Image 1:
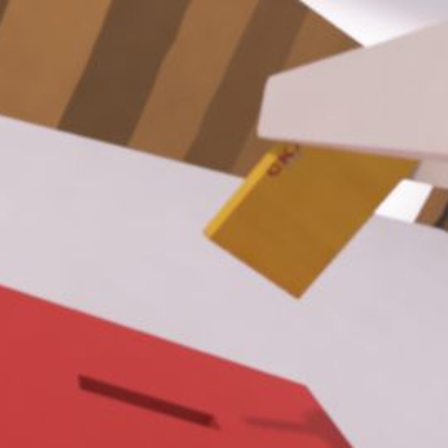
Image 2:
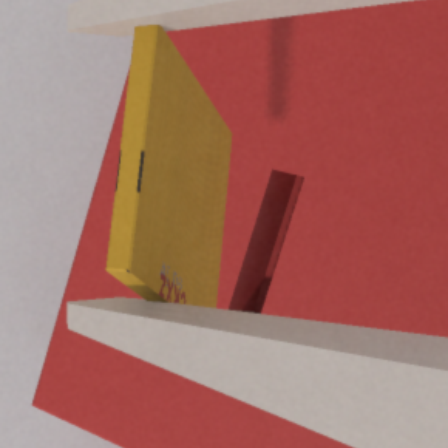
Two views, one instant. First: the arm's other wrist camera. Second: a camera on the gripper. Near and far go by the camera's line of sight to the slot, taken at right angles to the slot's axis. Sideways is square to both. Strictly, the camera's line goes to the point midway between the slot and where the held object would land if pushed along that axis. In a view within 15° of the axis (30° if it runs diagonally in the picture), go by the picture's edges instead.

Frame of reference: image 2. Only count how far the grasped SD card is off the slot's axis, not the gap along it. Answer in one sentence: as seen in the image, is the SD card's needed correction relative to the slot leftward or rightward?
Its needed correction is leftward.
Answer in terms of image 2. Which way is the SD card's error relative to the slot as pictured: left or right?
Right
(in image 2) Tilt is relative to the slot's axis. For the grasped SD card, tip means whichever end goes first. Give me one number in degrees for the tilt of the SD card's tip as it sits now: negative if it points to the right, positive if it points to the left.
+5°
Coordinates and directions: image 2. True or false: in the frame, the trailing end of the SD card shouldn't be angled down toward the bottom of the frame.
False
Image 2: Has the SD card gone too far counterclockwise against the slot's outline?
Yes
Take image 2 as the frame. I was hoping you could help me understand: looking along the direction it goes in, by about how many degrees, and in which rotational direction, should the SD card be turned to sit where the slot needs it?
15° clockwise
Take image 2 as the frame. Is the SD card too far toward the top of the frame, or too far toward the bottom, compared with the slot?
Too far toward the top
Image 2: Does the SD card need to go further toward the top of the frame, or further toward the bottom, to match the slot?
Further toward the bottom
